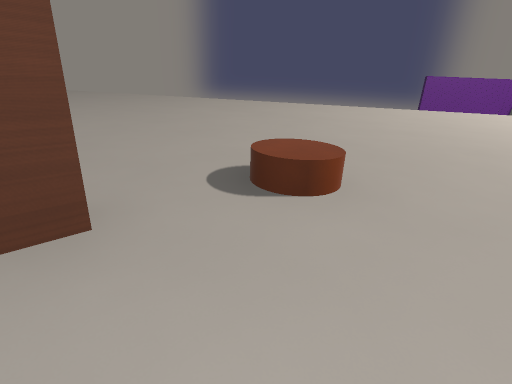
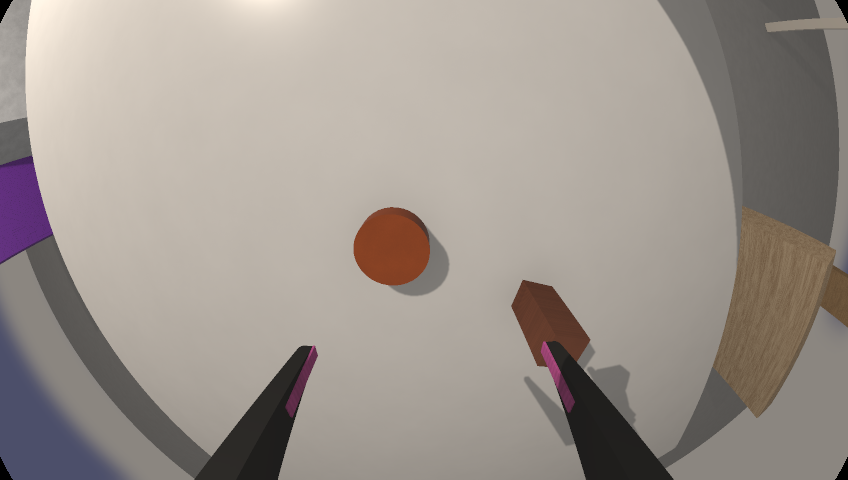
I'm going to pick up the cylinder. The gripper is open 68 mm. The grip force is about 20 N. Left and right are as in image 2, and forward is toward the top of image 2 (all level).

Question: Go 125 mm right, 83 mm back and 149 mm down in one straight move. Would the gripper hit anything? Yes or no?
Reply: Yes
